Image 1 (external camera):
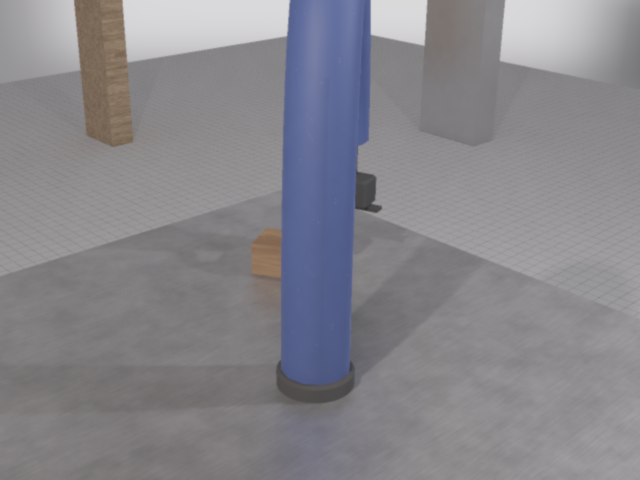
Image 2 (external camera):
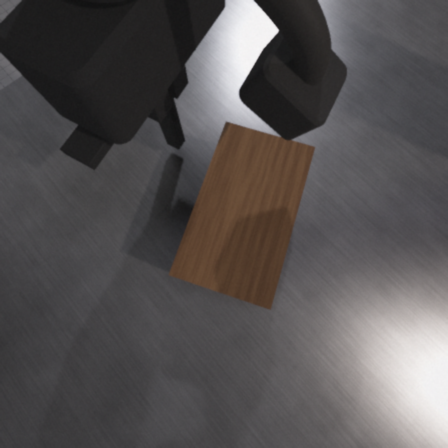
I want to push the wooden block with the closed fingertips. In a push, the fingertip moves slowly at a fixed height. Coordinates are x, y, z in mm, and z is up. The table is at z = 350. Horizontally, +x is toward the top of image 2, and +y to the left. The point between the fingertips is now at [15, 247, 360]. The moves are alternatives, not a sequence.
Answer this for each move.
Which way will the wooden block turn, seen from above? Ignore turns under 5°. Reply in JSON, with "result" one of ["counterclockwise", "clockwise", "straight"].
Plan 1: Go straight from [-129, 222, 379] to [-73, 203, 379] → {"result": "straight"}
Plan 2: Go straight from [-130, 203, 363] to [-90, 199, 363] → {"result": "straight"}
